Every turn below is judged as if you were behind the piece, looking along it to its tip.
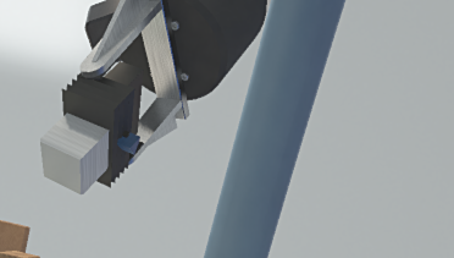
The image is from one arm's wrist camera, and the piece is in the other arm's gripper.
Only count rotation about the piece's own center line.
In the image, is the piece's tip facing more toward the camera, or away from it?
Toward
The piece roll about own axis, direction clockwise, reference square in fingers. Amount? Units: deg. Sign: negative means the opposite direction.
-16
